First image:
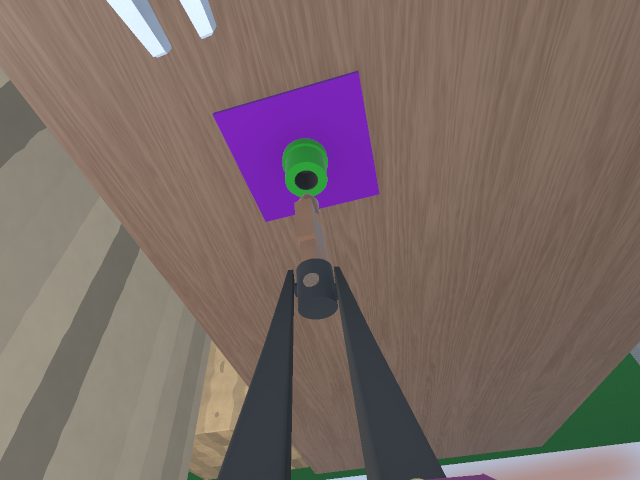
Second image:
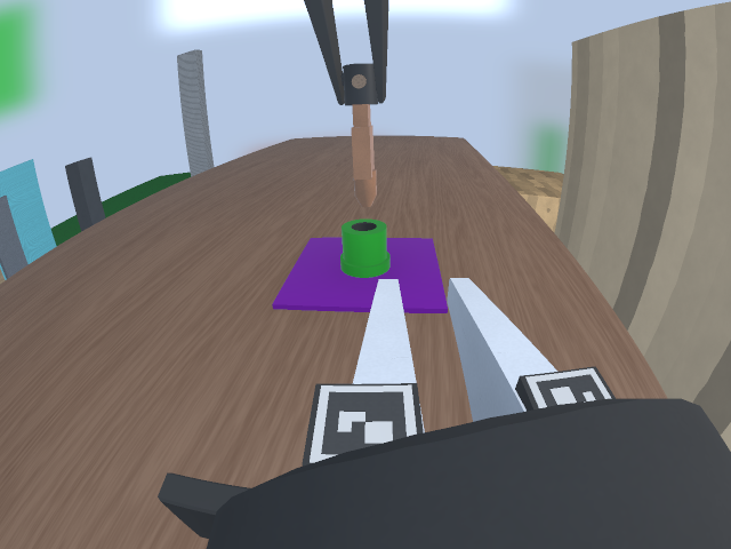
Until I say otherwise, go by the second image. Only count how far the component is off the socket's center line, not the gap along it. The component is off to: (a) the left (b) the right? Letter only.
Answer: b

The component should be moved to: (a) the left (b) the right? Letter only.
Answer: a

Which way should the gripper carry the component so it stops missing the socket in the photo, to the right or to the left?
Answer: It should carry it to the left.

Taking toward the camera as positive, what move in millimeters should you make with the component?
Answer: 4 mm

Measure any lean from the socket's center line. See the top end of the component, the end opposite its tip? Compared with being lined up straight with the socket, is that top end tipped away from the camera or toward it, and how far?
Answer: Away from the camera, 1.7 degrees.

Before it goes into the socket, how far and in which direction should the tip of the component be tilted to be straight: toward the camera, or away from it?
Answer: 1.7° away from the camera

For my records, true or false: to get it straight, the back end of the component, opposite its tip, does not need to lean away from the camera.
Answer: True
